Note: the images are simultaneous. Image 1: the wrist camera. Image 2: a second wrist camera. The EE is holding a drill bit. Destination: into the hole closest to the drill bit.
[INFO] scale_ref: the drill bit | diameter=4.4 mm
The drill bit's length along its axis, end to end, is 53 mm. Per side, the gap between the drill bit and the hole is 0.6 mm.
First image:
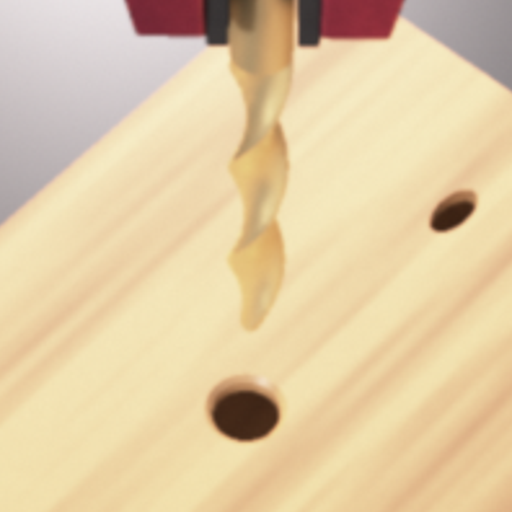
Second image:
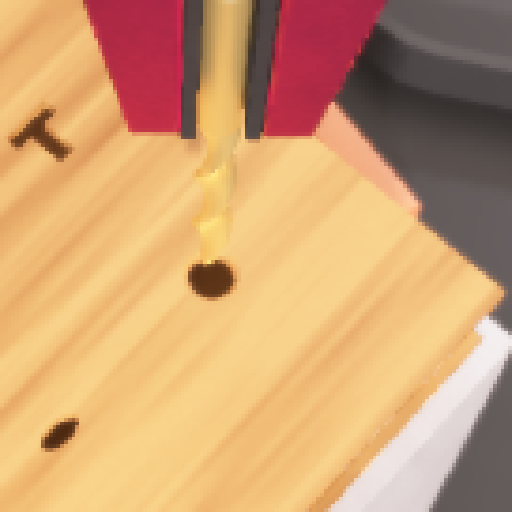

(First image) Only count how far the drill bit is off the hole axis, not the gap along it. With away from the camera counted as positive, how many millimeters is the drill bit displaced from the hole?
1.9 mm

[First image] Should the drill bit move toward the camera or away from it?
toward

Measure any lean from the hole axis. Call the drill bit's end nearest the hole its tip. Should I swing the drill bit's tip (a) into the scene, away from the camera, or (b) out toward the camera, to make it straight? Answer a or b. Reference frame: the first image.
a

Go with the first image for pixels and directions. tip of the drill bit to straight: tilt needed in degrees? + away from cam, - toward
+2°
